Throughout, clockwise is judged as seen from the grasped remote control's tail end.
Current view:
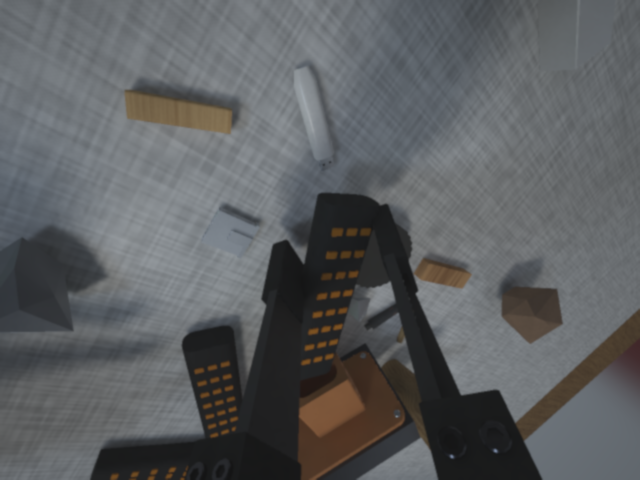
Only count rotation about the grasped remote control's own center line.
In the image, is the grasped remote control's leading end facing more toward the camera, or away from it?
Away
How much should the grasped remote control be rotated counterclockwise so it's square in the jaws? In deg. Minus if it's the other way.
-29
